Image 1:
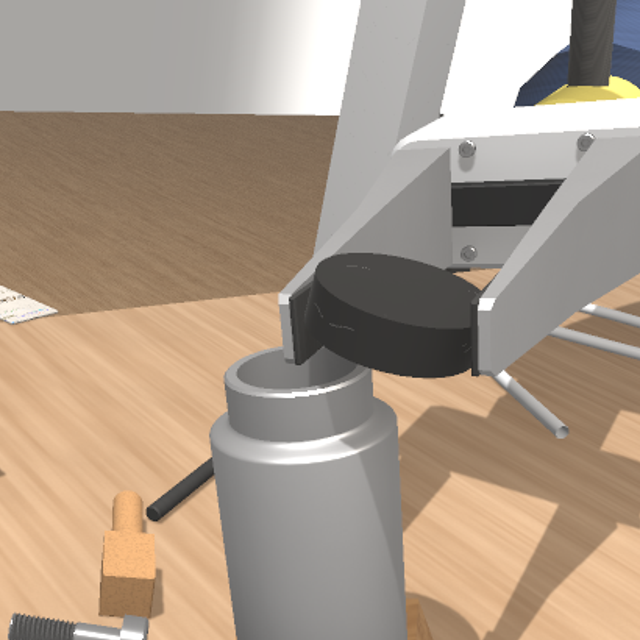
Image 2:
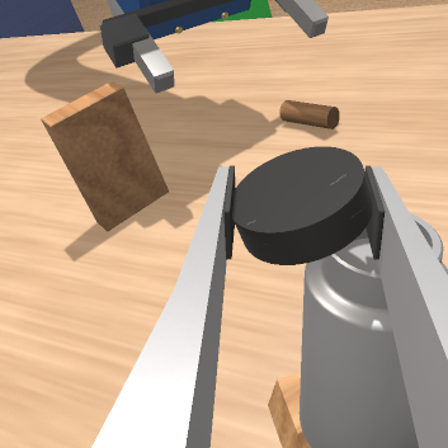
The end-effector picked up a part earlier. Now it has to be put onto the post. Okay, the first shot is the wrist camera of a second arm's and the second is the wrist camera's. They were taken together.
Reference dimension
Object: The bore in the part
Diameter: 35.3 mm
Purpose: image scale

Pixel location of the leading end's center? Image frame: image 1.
[389, 336]

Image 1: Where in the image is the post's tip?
[296, 366]

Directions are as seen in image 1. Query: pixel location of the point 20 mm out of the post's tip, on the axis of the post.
[289, 283]

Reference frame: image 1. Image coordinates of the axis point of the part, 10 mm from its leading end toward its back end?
[402, 294]

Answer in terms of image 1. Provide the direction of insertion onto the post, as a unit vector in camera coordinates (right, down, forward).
[0.14, 0.90, 0.42]

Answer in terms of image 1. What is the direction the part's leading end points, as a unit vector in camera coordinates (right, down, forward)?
[-0.15, 0.83, 0.55]

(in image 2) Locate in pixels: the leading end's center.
[306, 217]

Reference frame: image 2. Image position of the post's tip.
[382, 237]

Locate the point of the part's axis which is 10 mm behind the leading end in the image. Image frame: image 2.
[296, 190]

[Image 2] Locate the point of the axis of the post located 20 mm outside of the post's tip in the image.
[389, 179]

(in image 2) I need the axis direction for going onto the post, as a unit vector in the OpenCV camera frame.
[0.00, 0.88, 0.48]

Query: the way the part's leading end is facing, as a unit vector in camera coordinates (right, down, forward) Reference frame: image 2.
[0.32, 0.82, 0.48]

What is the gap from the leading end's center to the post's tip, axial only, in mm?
8.1 mm

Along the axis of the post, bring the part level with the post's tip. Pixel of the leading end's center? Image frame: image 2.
[306, 240]

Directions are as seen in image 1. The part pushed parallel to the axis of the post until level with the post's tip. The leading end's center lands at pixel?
[391, 370]

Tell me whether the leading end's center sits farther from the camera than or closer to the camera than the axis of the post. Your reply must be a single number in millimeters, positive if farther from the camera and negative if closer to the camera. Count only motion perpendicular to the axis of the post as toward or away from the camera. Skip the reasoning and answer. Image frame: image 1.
-7.8

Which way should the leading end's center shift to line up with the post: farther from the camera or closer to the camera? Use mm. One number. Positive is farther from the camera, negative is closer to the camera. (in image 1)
+7.8

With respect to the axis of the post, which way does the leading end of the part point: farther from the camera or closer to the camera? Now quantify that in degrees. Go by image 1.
farther, 6 deg

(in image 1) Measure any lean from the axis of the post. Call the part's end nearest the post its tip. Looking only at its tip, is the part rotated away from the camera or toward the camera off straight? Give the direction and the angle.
Away from the camera, 6°

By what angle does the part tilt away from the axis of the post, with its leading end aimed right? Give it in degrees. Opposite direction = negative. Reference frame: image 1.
-17
